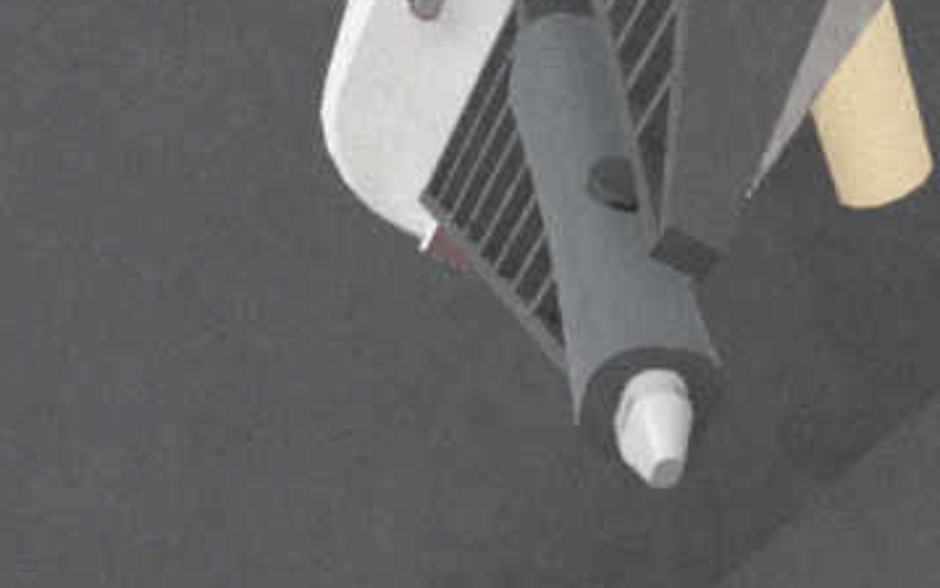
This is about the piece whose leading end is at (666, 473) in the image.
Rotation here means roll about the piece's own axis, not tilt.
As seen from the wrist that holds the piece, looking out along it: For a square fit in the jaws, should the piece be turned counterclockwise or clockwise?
Counterclockwise

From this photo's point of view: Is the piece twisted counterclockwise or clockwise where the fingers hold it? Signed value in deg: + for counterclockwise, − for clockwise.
15

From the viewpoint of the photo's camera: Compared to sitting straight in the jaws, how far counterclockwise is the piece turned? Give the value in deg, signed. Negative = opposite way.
15

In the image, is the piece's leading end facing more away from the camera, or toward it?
Toward
